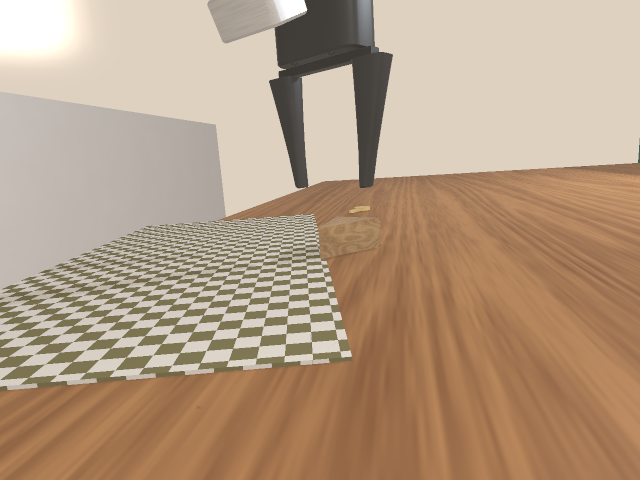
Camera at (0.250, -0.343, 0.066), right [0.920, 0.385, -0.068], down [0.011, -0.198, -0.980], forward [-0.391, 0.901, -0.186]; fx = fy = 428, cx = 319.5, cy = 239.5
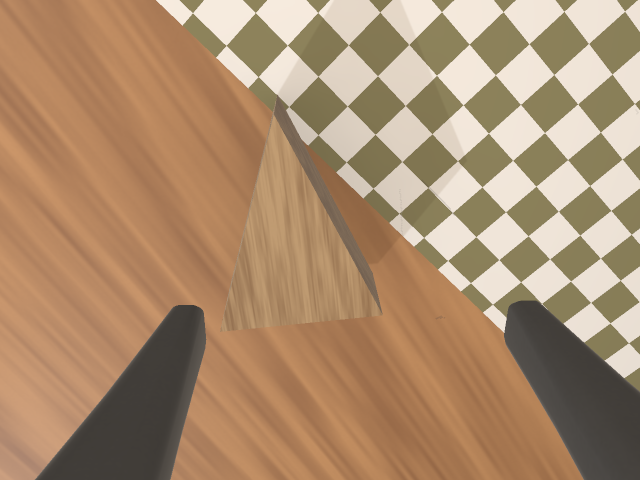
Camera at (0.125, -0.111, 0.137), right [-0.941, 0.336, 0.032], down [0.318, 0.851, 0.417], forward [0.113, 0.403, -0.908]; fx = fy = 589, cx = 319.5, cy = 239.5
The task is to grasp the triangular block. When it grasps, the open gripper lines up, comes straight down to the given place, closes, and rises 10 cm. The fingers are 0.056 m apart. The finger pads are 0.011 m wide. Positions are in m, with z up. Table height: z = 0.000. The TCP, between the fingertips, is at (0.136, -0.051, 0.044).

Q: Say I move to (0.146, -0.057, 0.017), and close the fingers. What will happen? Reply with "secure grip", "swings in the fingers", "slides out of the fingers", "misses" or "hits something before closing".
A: secure grip

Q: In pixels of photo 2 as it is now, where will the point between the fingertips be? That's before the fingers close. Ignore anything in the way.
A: (295, 252)
